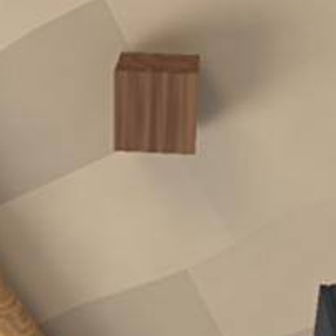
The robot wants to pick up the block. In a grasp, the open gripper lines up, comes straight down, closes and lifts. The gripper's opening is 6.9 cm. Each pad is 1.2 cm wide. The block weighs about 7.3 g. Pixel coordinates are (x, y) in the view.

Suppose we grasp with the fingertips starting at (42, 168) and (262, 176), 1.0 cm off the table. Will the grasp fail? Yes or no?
Yes
